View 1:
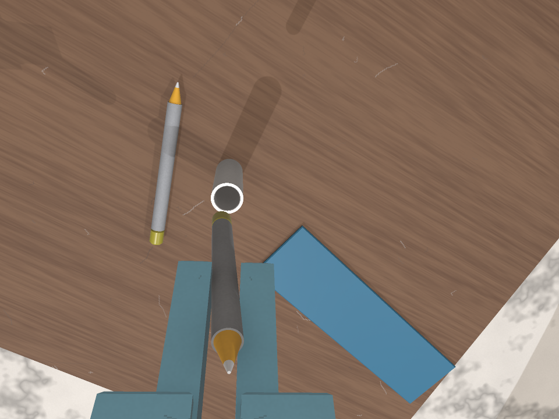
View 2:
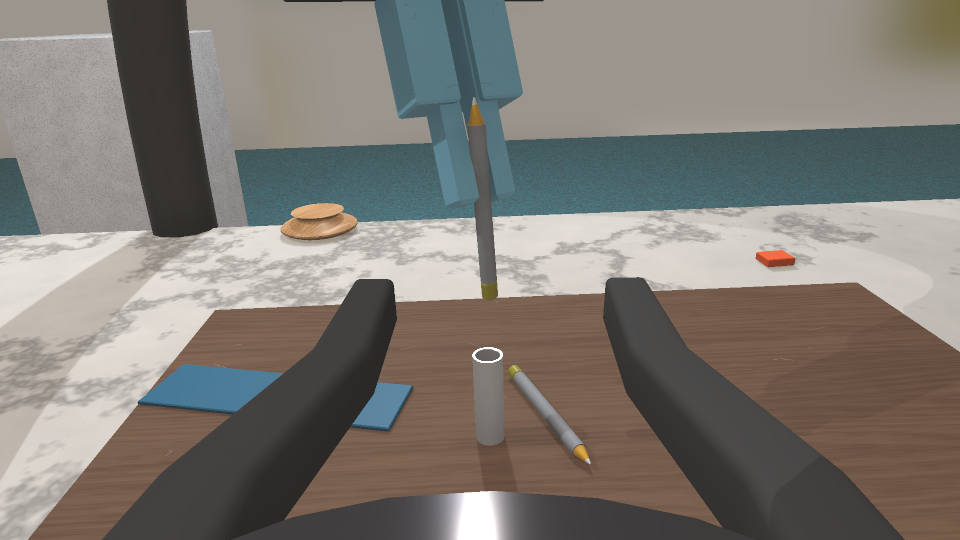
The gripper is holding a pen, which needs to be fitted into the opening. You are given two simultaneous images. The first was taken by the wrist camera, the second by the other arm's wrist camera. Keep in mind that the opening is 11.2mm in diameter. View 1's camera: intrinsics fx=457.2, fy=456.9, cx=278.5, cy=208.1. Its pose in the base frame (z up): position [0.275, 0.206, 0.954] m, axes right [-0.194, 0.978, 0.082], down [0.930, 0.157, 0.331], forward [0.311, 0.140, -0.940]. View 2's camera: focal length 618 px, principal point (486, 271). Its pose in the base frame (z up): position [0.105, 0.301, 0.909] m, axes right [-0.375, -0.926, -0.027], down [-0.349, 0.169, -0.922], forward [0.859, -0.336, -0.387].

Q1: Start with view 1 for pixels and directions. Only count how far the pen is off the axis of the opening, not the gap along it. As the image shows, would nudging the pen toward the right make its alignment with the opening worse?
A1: No
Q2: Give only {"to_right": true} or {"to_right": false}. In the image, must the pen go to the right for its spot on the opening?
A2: {"to_right": true}
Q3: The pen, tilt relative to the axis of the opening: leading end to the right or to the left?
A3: Left
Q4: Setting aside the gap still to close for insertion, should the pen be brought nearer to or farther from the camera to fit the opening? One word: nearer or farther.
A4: farther
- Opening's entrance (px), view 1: (227, 198)
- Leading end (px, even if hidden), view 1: (221, 219)
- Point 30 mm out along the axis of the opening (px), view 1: (225, 223)
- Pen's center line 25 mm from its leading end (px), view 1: (222, 246)
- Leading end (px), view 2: (490, 297)
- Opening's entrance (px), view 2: (487, 354)
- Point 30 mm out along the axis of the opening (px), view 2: (485, 296)
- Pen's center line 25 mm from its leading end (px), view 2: (486, 245)
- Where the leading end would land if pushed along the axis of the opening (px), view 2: (491, 355)
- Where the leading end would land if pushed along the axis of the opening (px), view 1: (224, 195)
